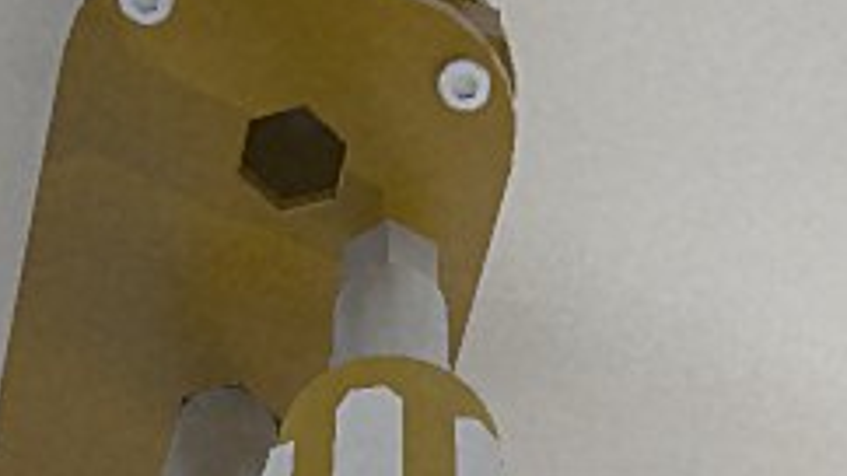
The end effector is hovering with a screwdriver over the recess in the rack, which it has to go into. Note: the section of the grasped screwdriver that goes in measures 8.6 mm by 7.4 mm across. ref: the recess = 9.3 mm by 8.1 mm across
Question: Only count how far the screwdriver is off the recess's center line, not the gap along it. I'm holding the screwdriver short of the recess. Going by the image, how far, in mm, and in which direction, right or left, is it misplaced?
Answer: 9.2 mm, right
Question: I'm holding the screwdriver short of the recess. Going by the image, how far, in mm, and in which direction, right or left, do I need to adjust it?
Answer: 9.2 mm, left
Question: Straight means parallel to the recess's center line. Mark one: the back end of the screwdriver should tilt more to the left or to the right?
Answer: left
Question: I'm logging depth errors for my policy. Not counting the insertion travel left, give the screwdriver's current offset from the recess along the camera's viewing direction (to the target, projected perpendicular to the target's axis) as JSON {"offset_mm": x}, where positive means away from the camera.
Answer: {"offset_mm": 5.0}
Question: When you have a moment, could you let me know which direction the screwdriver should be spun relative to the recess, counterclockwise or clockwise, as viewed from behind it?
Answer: Clockwise
